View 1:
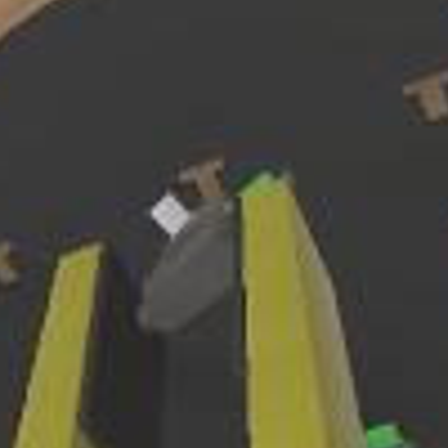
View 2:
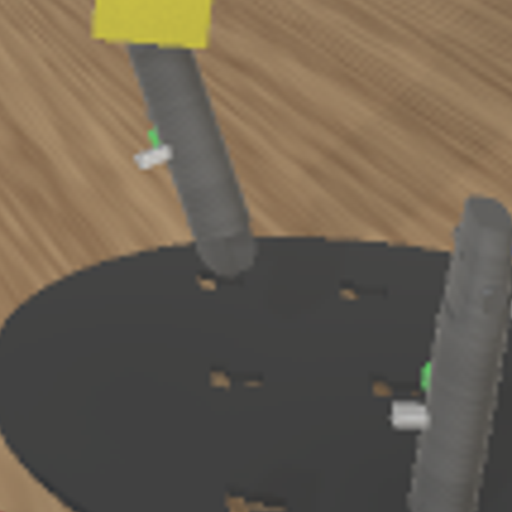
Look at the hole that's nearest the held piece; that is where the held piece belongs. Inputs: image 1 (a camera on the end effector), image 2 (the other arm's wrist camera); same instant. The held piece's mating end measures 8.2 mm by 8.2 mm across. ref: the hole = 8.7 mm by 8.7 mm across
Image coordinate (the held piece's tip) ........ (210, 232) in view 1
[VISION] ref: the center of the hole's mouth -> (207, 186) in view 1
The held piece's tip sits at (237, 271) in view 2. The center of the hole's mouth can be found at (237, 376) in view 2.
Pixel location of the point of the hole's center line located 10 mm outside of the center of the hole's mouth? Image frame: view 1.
(206, 216)

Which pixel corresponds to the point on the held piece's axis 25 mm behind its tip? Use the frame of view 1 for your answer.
(203, 252)

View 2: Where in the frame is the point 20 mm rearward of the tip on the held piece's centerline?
(197, 157)

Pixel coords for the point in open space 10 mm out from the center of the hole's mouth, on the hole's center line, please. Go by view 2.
(243, 322)

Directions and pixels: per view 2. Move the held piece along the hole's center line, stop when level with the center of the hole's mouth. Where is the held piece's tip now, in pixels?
(226, 372)

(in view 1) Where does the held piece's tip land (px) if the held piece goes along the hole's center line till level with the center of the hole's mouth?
(210, 175)

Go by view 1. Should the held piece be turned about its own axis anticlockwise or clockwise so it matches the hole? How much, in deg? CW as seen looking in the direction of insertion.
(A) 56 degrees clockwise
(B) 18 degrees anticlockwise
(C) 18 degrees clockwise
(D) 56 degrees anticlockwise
C

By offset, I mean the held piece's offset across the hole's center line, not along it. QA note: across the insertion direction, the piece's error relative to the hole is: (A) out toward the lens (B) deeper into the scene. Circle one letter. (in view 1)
A

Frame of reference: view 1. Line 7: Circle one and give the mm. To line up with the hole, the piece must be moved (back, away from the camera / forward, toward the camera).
Back, away from the camera, 2.3 mm

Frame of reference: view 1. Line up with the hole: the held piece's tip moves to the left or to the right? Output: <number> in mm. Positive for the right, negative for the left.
-0.6

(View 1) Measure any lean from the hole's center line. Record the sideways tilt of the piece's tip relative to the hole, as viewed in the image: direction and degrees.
Right, 2°

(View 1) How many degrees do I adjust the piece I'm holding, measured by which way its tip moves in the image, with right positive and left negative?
-2°

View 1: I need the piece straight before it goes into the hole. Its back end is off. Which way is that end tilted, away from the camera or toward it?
Toward the camera.

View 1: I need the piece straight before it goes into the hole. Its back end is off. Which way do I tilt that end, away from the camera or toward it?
Away from the camera.
